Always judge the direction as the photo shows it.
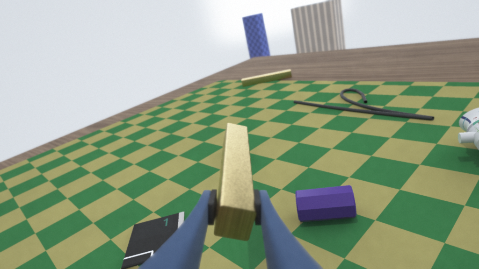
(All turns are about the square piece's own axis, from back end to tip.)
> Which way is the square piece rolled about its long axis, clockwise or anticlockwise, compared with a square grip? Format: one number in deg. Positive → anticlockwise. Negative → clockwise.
-12
